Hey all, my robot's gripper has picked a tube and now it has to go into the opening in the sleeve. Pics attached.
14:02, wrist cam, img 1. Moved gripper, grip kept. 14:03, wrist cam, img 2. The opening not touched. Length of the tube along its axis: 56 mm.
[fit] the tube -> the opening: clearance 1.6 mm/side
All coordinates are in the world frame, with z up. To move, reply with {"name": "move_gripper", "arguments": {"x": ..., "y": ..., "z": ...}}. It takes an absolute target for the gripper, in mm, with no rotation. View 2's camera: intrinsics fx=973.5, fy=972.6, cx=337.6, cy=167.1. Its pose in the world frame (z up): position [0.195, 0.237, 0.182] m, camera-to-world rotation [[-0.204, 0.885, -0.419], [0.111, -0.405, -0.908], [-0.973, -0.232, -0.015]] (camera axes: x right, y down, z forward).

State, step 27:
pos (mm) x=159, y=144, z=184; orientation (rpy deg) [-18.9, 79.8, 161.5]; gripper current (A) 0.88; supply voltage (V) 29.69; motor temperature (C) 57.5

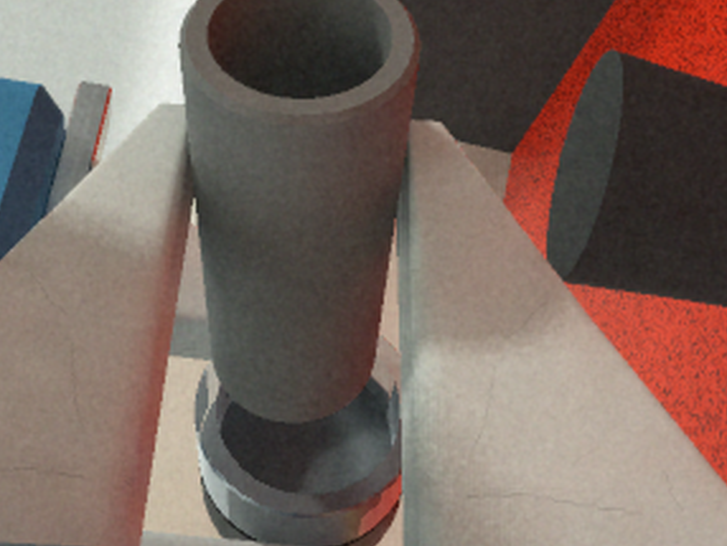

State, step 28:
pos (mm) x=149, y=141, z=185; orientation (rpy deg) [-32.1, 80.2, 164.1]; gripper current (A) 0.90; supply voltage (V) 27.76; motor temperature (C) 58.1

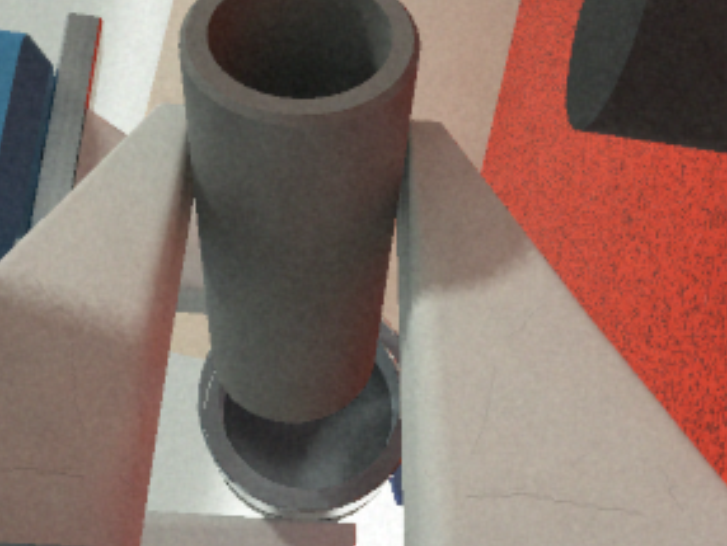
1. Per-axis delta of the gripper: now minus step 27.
x=-10, y=-3, z=1
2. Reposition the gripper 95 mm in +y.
{"name": "move_gripper", "arguments": {"x": 149, "y": 236, "z": 185}}
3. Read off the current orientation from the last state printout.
[-32.1, 80.2, 164.1]
